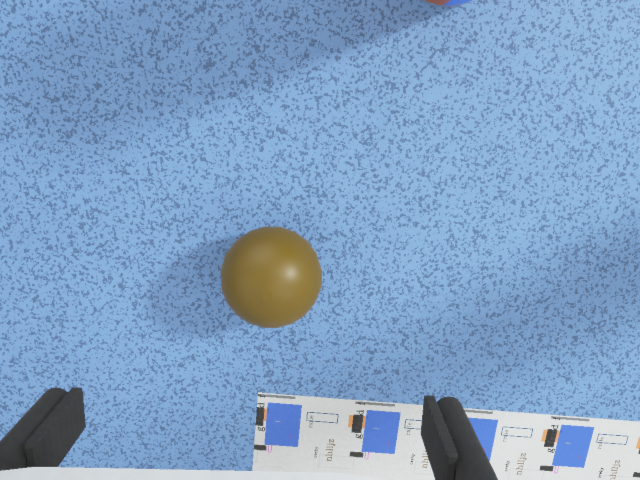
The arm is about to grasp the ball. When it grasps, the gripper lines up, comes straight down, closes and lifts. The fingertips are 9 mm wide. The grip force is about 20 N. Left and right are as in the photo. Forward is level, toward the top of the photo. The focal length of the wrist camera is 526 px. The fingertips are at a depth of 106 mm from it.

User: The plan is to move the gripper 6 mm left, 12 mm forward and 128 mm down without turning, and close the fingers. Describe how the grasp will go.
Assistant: The fingers miss it, and close on air.

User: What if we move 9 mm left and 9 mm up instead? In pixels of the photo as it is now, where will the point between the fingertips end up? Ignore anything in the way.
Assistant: [202, 438]

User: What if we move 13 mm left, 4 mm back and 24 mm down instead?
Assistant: [213, 369]
